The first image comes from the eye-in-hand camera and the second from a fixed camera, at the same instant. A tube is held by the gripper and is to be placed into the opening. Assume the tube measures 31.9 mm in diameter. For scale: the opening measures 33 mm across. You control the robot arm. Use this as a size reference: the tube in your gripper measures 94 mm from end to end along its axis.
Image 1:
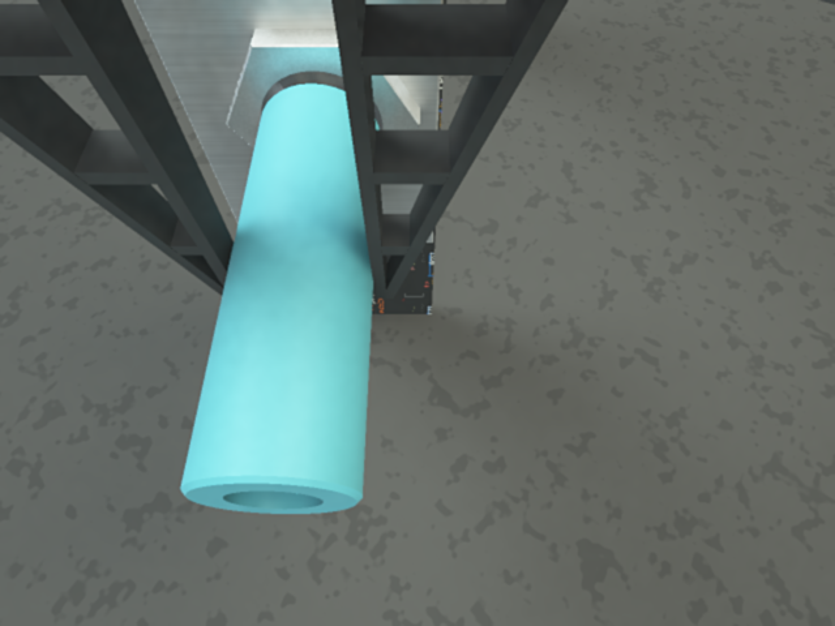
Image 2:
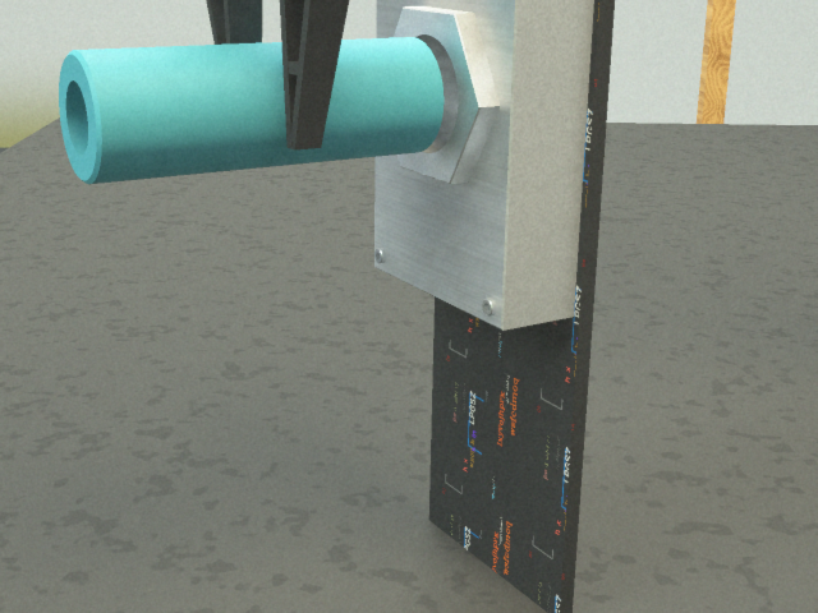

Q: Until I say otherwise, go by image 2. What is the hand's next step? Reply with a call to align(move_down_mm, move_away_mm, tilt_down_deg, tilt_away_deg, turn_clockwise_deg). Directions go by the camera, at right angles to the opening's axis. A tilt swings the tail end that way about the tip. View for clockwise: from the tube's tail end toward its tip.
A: align(0.0, 0.0, 0, 0, 0)
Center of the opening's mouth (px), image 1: (322, 124)
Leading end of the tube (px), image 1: (321, 135)
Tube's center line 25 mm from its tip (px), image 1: (312, 206)
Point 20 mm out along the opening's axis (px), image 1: (315, 178)
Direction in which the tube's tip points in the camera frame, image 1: [0.00, -0.87, 0.50]
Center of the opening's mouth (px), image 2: (425, 94)
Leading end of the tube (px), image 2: (412, 95)
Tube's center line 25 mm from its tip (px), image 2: (333, 100)
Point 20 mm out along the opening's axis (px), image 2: (363, 98)
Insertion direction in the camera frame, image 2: [0.85, -0.15, 0.50]
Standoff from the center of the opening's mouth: 0.0043 m
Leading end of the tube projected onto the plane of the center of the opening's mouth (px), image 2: (425, 94)
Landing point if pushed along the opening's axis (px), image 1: (322, 124)
